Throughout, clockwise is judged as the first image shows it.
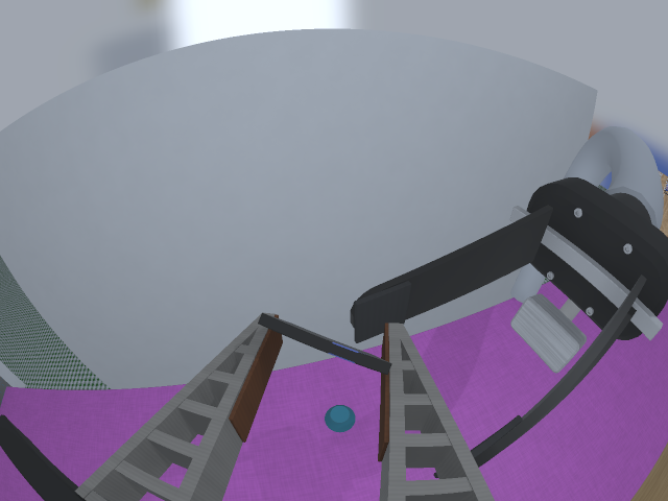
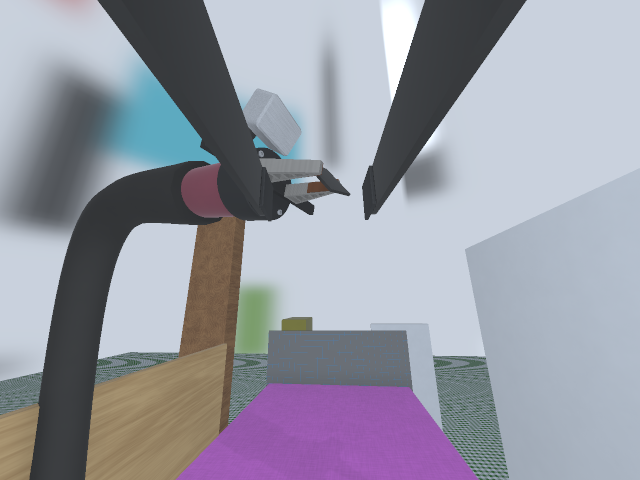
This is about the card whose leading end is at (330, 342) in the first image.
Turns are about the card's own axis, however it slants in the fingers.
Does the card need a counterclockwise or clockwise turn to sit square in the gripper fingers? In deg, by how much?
counterclockwise, 16.6°

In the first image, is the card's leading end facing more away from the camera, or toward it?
away

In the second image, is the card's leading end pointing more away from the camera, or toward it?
toward
